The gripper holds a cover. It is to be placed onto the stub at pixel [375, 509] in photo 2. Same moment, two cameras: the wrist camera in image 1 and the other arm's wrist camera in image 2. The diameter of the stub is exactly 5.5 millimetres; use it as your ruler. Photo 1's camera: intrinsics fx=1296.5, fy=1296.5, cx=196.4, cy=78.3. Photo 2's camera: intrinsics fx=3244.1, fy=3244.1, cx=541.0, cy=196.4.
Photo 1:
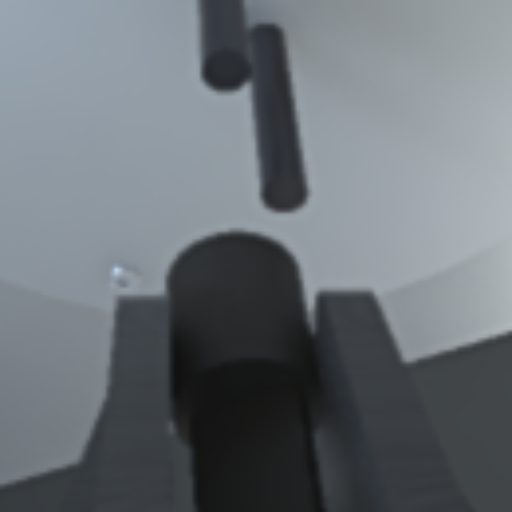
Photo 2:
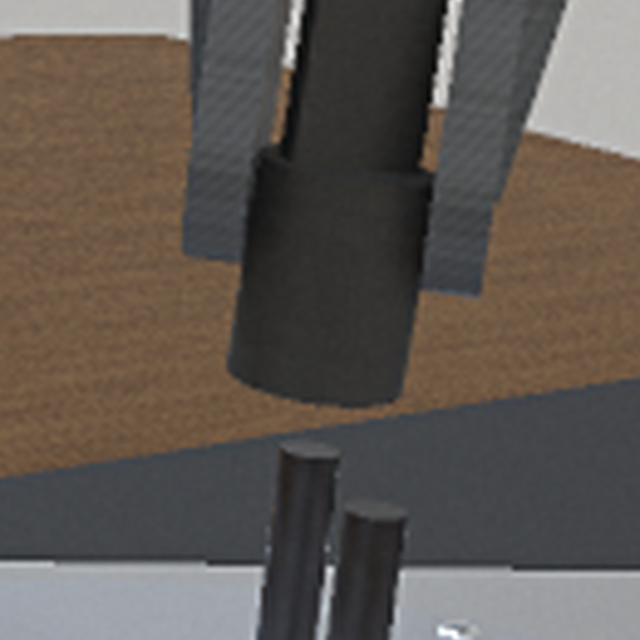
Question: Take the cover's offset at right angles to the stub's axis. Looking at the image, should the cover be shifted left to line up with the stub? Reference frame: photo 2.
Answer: No

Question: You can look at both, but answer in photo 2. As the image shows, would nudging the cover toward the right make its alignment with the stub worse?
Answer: No

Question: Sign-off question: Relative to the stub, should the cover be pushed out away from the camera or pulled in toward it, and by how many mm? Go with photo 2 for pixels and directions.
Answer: Out away from the camera, 3 mm

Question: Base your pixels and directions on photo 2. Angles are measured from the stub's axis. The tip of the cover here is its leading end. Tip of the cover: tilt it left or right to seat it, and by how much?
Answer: Right by 2.0°

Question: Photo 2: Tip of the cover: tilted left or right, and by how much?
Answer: Left by 2.0°

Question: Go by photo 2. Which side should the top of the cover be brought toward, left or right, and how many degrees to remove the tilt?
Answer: Left, 2.0°
